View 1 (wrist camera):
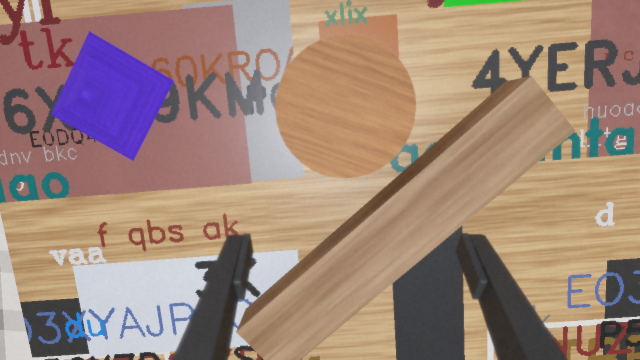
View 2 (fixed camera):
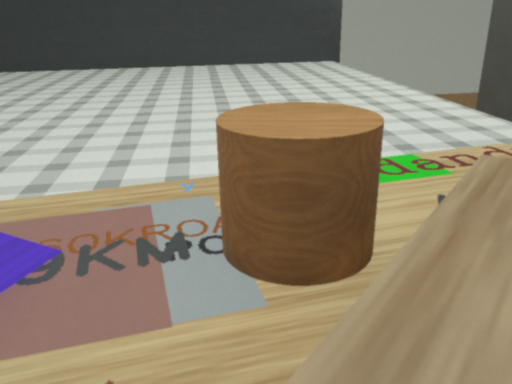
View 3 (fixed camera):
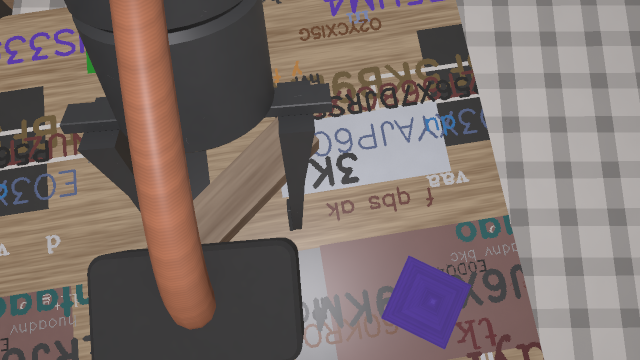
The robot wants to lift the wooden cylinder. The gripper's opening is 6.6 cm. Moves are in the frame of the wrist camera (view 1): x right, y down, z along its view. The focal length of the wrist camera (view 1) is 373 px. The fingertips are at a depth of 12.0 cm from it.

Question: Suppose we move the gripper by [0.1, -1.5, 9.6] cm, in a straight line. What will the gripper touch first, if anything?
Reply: The bar

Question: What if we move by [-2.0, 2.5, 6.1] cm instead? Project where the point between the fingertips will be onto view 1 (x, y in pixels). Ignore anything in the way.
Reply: [302, 271]

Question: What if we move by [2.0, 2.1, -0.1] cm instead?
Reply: [417, 309]
